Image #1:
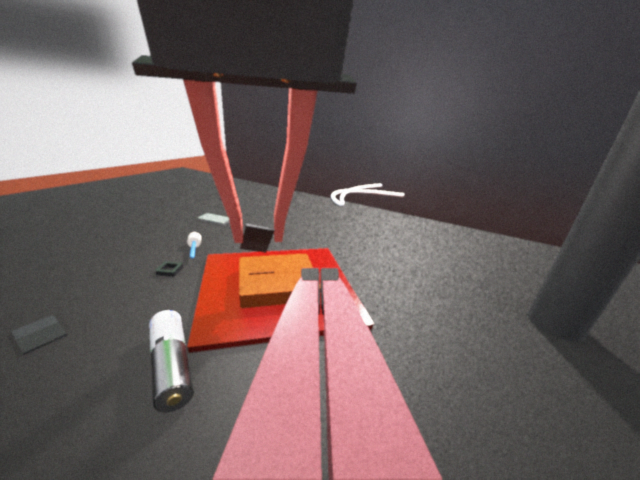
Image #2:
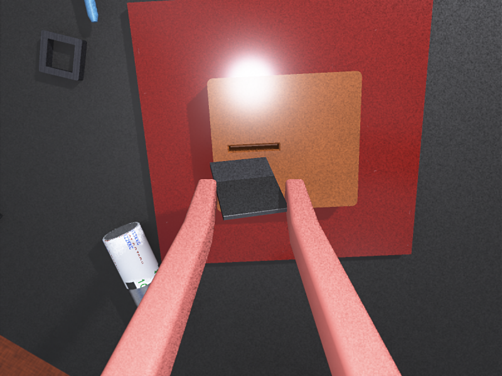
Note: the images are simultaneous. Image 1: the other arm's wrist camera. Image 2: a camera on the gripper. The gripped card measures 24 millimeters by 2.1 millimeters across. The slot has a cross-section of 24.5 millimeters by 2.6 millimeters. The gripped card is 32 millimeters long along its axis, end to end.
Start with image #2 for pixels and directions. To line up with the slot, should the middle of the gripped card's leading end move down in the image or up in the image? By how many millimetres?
Up, 1.3 mm
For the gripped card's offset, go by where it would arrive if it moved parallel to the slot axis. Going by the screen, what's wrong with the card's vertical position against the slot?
It's low
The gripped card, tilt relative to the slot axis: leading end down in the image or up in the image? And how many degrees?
Up, 24°
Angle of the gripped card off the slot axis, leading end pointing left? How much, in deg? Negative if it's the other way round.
+13
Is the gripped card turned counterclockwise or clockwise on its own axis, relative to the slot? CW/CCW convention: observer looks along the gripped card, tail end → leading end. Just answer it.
Clockwise
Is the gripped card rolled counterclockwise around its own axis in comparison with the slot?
No
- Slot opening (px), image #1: (261, 273)
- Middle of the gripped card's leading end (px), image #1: (253, 250)
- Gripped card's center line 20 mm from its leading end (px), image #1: (257, 236)
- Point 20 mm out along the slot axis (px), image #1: (260, 254)
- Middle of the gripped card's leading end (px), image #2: (238, 161)
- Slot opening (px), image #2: (253, 147)
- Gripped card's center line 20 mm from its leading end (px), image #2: (248, 192)
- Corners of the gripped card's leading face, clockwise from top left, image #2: (209, 162), (265, 156), (265, 160), (209, 166)
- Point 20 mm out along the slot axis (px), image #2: (254, 155)
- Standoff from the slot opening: 25.6 mm
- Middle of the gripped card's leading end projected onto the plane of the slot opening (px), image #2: (239, 150)
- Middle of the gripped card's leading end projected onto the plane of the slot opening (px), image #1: (254, 274)
